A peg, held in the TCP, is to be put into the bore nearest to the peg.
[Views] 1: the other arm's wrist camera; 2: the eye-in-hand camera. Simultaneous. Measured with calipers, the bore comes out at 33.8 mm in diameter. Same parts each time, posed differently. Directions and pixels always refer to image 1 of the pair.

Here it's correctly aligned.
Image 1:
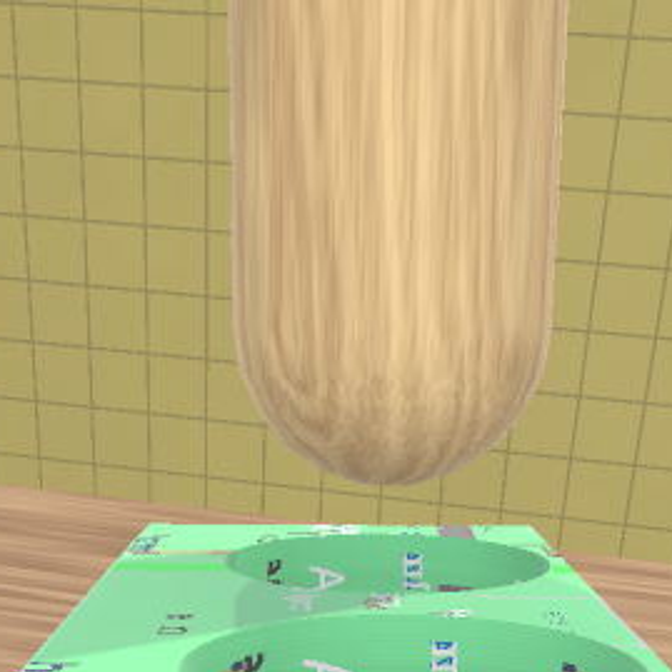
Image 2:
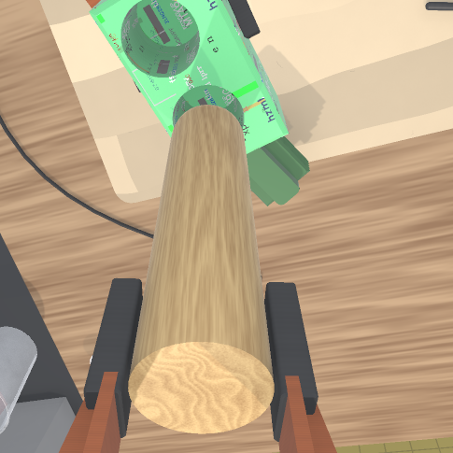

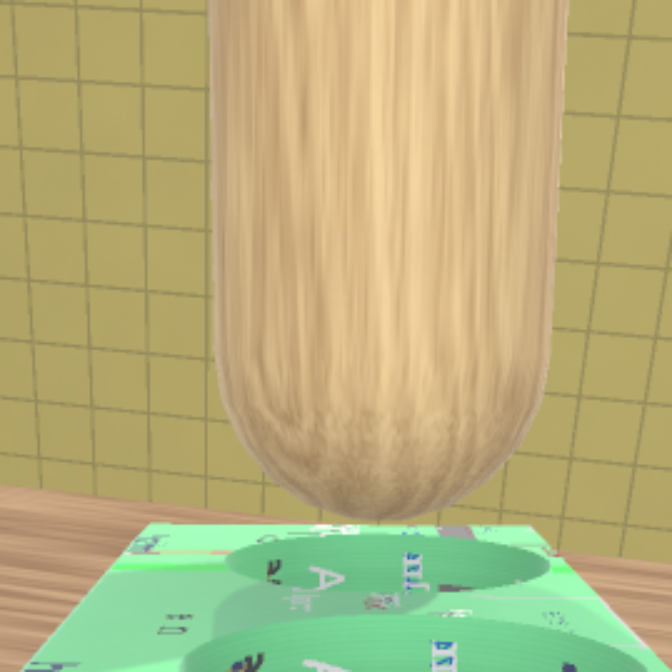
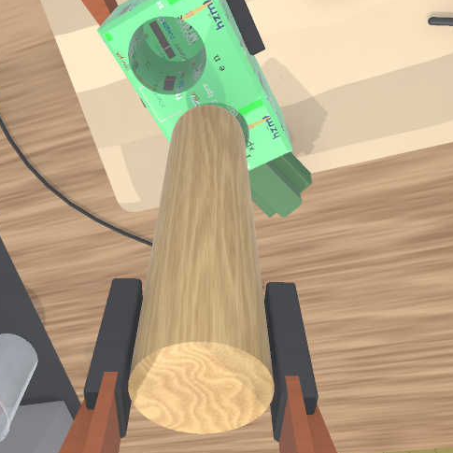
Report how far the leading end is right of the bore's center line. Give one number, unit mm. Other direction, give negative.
-0.9
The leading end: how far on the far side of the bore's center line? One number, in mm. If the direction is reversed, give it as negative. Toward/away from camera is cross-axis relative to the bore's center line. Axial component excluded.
-7.6
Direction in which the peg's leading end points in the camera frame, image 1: [-0.01, 0.97, 0.26]

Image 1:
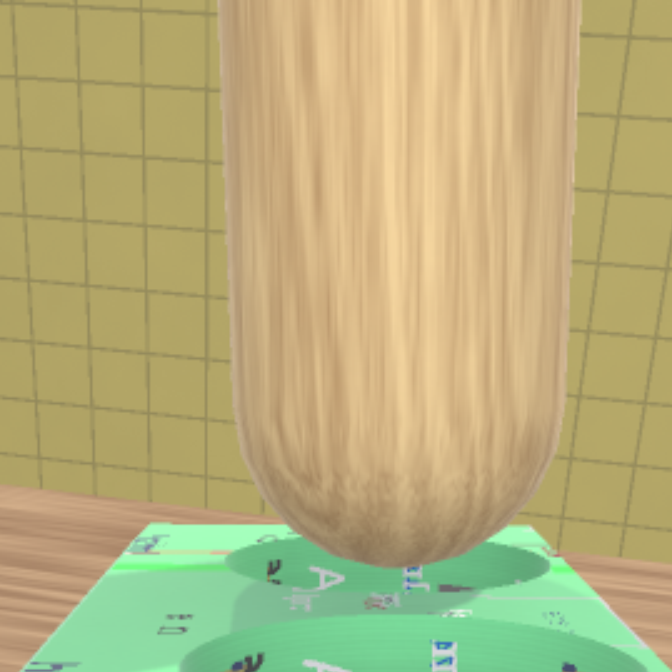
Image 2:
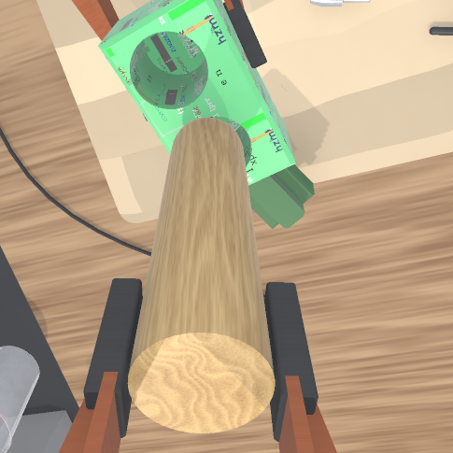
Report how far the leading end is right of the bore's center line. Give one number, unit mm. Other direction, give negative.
1.1
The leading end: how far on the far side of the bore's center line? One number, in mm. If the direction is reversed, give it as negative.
-6.6
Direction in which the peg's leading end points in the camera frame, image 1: [0.02, 0.95, 0.30]

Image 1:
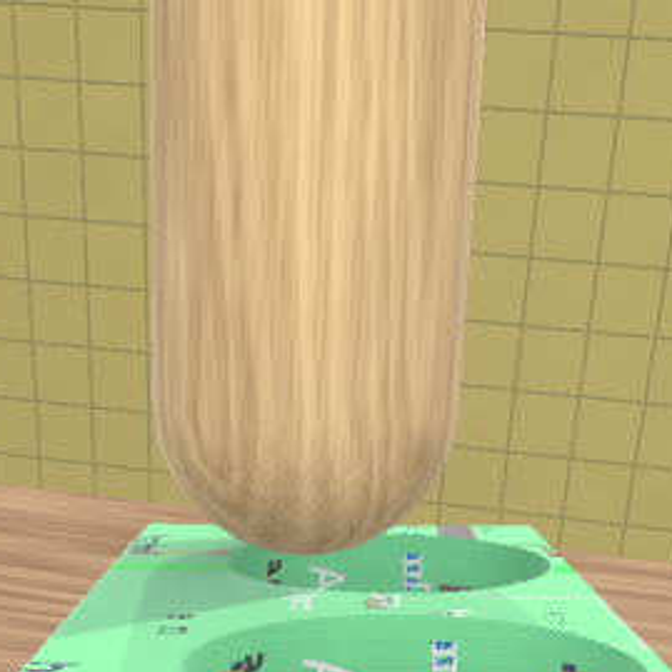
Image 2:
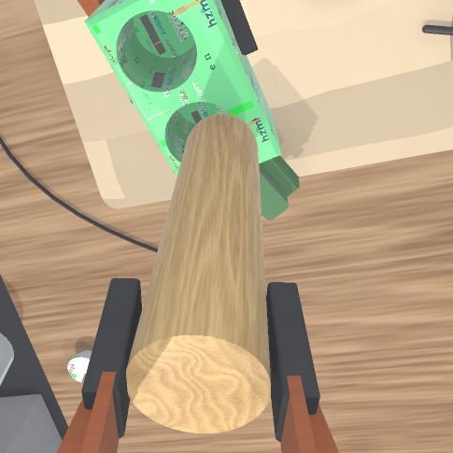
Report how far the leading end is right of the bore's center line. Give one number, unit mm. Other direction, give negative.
-9.1
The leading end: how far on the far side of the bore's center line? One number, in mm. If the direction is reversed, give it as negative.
4.1
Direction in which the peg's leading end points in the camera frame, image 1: [-0.04, 0.94, 0.33]

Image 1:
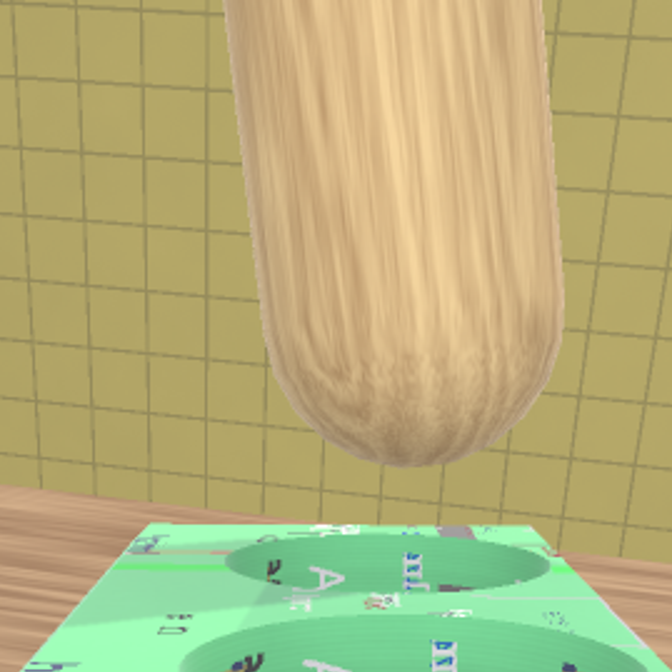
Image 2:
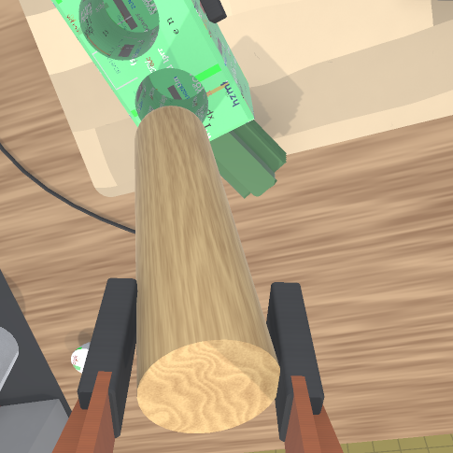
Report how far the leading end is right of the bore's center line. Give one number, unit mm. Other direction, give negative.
4.0
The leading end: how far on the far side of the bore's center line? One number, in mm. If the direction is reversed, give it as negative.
6.7
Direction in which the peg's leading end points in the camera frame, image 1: [0.12, 0.97, 0.19]

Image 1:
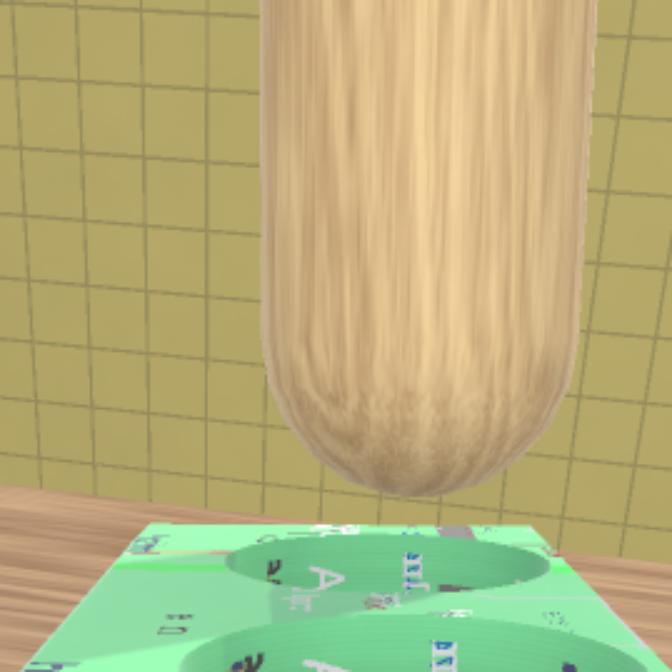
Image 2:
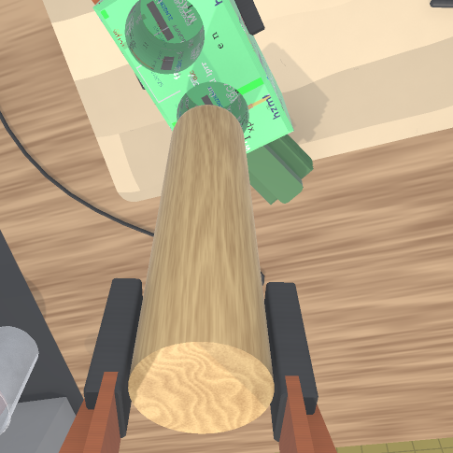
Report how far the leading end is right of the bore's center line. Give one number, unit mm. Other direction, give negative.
2.8
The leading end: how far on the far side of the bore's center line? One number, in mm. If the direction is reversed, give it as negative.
0.9
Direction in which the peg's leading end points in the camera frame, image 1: [-0.01, 0.96, 0.27]
